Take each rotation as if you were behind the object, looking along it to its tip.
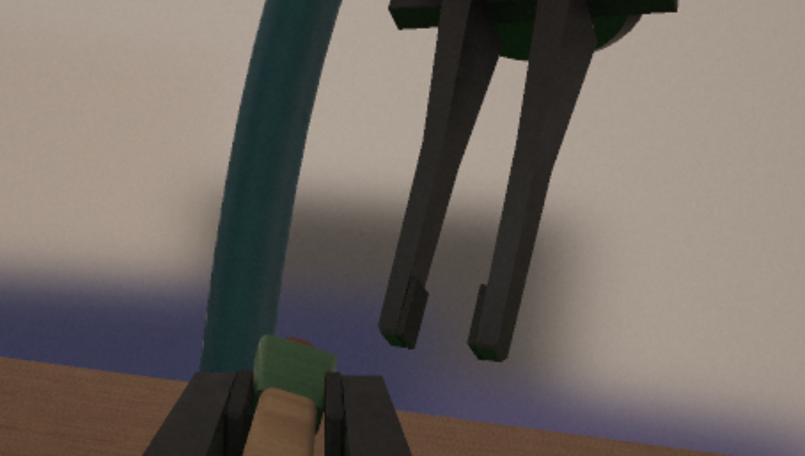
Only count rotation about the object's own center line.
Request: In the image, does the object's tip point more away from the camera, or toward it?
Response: away
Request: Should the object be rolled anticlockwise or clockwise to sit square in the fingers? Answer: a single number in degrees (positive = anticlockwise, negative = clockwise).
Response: 15
